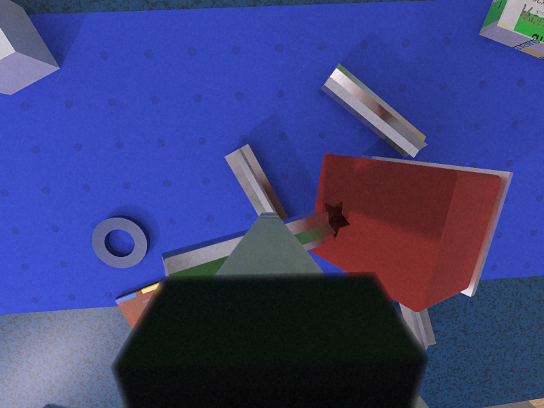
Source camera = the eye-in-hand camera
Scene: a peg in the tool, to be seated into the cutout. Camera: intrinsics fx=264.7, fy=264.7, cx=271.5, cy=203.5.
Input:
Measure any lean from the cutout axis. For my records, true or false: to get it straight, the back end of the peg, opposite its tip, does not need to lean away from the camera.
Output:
True
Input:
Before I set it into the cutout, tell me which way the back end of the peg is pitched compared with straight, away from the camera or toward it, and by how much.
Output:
Away from the camera by 6°
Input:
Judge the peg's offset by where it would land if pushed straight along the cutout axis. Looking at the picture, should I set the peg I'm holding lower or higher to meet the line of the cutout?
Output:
higher
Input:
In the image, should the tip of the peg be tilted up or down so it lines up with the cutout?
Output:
down
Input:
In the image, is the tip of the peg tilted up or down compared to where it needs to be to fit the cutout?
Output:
up
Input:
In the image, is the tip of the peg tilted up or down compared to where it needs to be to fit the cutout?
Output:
up
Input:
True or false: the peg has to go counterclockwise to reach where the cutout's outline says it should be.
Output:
True.
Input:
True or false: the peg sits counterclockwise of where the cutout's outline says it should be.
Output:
False.
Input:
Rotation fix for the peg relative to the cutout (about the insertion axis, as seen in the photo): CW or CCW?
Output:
CCW
